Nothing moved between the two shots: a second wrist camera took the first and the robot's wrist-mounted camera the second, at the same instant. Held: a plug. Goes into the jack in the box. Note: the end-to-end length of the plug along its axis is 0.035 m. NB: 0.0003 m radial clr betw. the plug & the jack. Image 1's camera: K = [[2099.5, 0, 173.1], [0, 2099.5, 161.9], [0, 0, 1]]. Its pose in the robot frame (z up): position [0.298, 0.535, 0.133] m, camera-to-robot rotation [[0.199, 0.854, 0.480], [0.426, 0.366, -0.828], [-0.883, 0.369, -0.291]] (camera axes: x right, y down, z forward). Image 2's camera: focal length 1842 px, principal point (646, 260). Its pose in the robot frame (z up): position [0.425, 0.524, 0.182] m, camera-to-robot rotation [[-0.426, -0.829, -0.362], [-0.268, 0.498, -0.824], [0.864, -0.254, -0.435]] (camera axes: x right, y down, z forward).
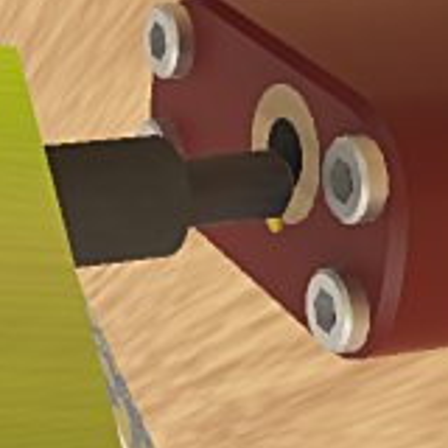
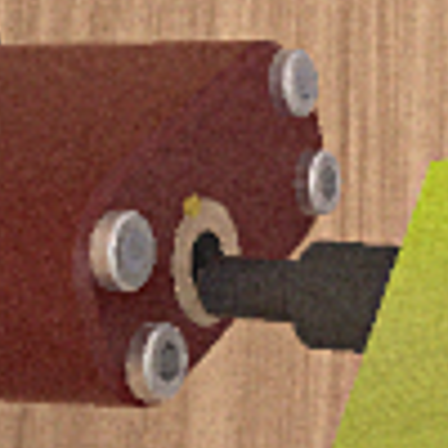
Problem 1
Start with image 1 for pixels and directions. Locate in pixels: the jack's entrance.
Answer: (285, 154)

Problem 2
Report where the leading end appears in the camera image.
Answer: (281, 182)

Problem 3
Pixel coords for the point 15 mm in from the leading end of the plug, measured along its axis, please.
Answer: (114, 200)

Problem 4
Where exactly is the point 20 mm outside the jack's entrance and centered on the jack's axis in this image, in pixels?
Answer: (59, 174)

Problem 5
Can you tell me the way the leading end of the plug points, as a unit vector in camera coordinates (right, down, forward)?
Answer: [0.87, -0.09, 0.49]

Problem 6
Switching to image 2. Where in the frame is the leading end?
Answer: (209, 285)

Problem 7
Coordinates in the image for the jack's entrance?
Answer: (206, 262)

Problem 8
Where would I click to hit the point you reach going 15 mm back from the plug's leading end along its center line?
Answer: (358, 297)

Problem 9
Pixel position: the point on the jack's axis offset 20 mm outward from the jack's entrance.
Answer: (407, 267)

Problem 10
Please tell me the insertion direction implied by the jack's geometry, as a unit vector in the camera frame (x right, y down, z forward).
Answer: [-0.95, -0.02, 0.30]

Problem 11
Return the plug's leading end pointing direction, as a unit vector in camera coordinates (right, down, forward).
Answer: [-0.94, -0.07, 0.34]

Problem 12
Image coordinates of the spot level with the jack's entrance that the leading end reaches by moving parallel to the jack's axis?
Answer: (181, 284)

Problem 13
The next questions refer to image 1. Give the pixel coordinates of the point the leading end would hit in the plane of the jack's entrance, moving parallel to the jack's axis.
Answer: (311, 179)

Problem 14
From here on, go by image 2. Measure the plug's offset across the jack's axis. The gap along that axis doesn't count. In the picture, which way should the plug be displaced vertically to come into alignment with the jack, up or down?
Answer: Up

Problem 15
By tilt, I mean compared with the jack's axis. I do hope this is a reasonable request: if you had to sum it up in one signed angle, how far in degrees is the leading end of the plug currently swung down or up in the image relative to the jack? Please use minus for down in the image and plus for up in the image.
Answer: +3°

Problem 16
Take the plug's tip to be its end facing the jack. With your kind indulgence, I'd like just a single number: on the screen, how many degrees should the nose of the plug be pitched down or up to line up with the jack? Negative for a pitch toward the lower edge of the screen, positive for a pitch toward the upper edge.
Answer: -3°

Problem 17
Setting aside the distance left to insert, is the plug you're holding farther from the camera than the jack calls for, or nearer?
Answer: Nearer

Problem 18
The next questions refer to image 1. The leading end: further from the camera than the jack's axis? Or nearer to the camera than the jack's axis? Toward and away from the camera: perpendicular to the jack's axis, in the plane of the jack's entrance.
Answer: nearer

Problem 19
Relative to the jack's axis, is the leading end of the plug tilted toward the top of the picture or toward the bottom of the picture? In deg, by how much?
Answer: up, 1°
